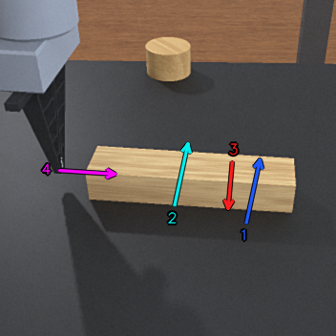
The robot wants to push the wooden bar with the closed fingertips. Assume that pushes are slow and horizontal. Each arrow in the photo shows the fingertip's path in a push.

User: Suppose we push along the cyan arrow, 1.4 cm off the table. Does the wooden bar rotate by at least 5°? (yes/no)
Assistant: yes
